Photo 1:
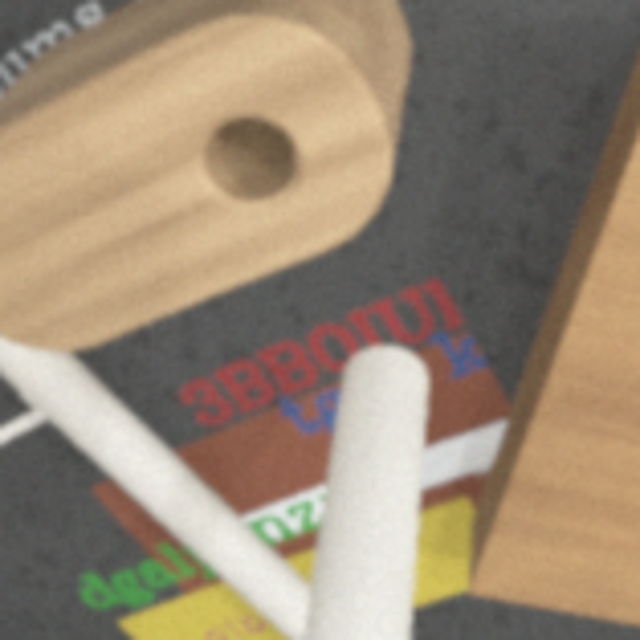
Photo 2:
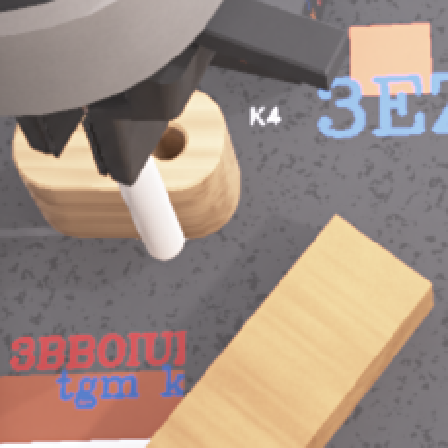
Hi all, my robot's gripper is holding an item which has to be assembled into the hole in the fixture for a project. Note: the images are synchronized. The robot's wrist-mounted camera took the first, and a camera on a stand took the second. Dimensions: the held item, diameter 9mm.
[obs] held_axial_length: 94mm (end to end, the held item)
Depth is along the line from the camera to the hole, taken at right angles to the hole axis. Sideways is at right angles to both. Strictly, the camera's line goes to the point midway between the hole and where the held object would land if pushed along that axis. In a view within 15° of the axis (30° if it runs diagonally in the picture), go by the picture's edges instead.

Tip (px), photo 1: [385, 380]
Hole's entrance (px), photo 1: [248, 164]
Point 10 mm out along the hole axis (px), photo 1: [229, 211]
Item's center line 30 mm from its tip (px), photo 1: [362, 582]
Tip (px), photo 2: [164, 241]
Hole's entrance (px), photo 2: [166, 141]
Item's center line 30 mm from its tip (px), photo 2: [142, 190]
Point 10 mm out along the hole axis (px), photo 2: [159, 124]
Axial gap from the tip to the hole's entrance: 4.0 mm
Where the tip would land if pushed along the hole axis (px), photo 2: [167, 247]
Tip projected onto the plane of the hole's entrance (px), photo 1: [388, 358]
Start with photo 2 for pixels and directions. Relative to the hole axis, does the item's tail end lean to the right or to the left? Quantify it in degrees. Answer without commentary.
0.0°
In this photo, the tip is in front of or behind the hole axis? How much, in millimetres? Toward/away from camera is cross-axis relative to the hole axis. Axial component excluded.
In front, 25.8 mm
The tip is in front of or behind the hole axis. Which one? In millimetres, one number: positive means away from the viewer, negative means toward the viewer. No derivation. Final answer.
-25.8
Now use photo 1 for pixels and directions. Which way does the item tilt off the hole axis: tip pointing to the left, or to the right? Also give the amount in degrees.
0.0°
